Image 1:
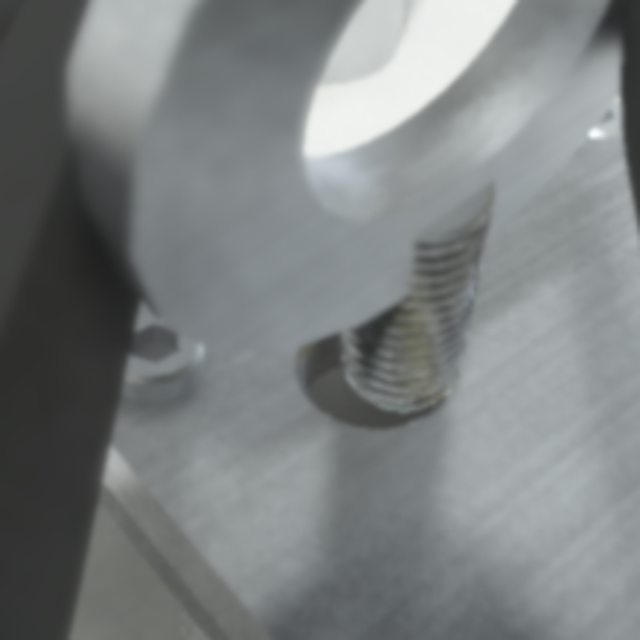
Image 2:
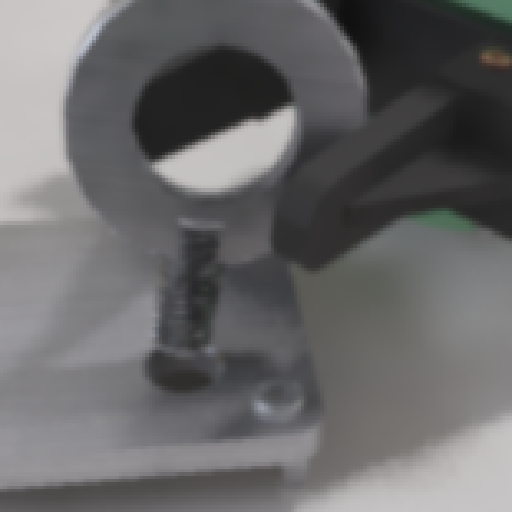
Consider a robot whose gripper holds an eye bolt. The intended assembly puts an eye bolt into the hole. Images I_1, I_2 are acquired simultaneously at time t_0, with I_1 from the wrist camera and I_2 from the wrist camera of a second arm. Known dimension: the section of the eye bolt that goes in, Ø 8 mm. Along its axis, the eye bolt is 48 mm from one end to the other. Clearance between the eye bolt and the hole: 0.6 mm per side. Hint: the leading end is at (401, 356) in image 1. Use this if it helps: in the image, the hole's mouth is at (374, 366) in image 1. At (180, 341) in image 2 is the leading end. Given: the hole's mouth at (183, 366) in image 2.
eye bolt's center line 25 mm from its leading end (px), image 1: (433, 91)
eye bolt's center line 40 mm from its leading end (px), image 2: (228, 37)
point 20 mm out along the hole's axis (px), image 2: (178, 236)
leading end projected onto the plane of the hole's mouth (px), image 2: (181, 355)
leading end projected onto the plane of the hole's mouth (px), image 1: (397, 384)
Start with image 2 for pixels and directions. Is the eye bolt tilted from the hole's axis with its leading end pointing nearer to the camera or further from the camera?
nearer
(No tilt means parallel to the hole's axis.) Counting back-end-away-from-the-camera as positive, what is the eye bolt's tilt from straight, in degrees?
9 degrees
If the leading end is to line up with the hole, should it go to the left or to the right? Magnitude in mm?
right, 0.3 mm
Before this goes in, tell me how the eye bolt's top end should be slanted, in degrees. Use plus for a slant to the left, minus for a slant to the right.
+10°
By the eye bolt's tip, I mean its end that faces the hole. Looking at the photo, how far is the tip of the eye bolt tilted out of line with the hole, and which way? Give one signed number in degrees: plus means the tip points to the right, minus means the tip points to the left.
-10°
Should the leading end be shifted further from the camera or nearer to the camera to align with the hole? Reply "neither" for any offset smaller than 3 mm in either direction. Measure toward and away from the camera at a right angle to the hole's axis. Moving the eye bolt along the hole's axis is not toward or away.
neither
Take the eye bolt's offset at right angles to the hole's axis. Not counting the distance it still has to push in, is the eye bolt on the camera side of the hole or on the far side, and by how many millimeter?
On the far side, 2.0 mm.
